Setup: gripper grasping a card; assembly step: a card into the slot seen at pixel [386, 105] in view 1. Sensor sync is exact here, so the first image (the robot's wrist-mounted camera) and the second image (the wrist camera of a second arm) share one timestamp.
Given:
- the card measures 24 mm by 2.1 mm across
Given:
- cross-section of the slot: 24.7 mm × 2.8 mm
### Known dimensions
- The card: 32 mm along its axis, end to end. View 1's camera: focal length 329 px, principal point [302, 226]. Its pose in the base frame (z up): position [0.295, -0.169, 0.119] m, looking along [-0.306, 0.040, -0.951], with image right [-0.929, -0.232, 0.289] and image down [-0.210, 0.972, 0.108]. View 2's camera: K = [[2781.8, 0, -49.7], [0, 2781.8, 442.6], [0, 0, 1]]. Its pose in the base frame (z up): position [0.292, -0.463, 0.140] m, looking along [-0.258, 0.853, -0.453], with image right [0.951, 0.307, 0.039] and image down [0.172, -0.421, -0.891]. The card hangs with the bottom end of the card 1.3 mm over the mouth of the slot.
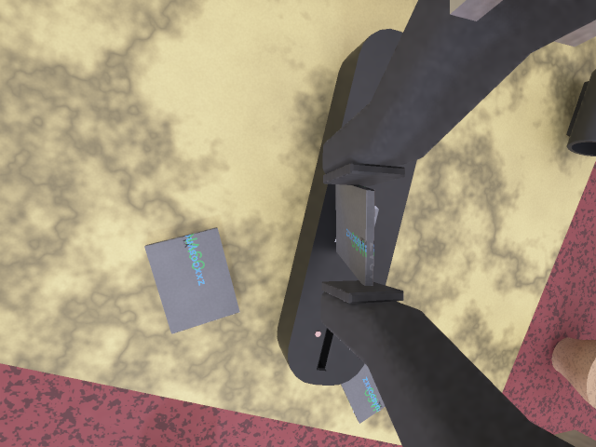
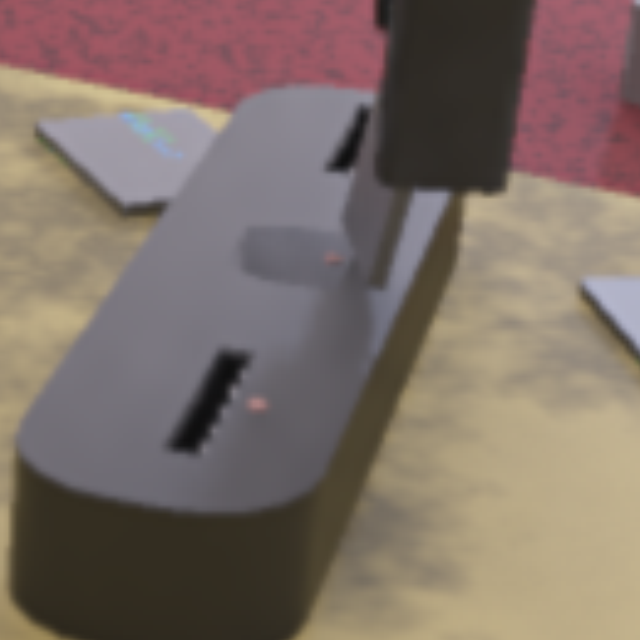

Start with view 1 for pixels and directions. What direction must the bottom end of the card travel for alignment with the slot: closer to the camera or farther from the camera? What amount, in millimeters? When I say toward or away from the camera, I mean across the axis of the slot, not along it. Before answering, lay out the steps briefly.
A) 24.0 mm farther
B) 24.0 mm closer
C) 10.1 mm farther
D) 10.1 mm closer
View 1: leading end at [338, 216], slot at [386, 105]
View 2: leading end at [361, 255], slot at [211, 399]
Let g be the gap along the axis, d the offset away from view 1's camera, and s the offset downward in view 1
s ≈ 33.5 mm
In view 1 it looks -25.7 mm out along the axis: 0.55 g + 0.81 d - 0.21 s = -25.7
In view 2 it looks 17.7 mm out along the axis: 0.9 g - 0.1 d + 0.42 s = 17.7
Solving: g = 1.4 mm, d = -24.0 mm
So: A
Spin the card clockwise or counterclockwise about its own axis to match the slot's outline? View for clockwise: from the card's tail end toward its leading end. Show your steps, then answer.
Across its leading end, its midline runs from [338, 180] to [339, 251]
Matched to the slot, that would run from [349, 181] to [329, 250]
So it's rolled about 17° counterclockwise
So: Clockwise
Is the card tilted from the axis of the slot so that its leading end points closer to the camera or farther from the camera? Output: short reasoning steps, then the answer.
Leading end at [338, 216]
30 mm back along its center line: [367, 238]
If it were straight, that would be at [387, 226]
The difference has a component of 20.3 px closer to the camera
At about 3.72 px/mm, that's 20.3 / 3.72 = 5.5 mm
Its tail end leans asin(5.5 / 30) = 11° that way, so its leading end points farther from the camera
So: Farther
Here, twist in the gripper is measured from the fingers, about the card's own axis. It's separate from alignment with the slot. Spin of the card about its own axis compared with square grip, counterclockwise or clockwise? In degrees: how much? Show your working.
Across its leading end, its midline runs from [338, 180] to [339, 251]
Square in the fingers, that would run from [341, 180] to [336, 251]
So it's rolled about 4° counterclockwise
So: Counterclockwise, 4°
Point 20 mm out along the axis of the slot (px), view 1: [424, 87]
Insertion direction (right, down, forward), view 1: [-0.29, -0.11, 0.95]
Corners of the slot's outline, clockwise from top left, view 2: [224, 349], [250, 353], [196, 453], [168, 448]
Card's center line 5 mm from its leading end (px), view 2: [373, 214]
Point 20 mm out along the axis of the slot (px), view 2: [227, 217]
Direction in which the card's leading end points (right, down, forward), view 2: [-0.21, 0.91, 0.37]
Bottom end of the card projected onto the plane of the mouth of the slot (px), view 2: [360, 266]
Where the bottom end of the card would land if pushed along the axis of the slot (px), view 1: [337, 216]
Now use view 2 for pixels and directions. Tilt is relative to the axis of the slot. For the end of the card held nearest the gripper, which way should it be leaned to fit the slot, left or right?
left
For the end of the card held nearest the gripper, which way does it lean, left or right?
right
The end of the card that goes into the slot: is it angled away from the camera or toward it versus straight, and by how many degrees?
Toward the camera, 6°
